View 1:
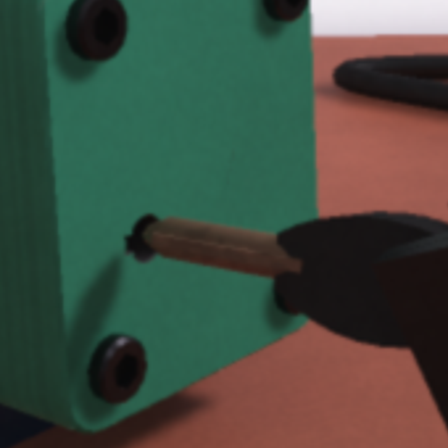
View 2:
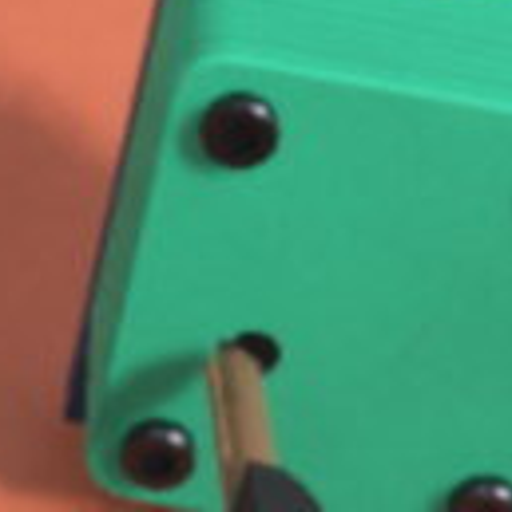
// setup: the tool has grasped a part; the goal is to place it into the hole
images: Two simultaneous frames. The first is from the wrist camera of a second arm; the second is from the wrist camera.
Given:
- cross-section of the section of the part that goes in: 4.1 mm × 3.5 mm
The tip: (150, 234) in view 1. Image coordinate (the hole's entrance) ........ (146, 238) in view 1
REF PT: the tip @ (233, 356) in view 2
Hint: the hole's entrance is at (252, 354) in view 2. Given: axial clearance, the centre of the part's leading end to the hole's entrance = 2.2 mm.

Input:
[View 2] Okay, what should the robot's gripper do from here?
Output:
Tilt the part's tail end 4.7 deg to the left, pivoting on its tip. Twist it 11.2 deg anticlockwise, as seen from its tail end. Shift the part 1 mm to the right and 2 mm away from the viewer. Then slide it straight in.
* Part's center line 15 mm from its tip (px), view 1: (300, 261)
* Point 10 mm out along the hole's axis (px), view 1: (234, 257)
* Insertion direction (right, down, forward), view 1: [-0.75, -0.07, 0.65]
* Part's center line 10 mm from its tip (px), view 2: (248, 451)
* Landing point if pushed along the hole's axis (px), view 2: (232, 337)
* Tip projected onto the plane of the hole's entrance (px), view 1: (131, 230)
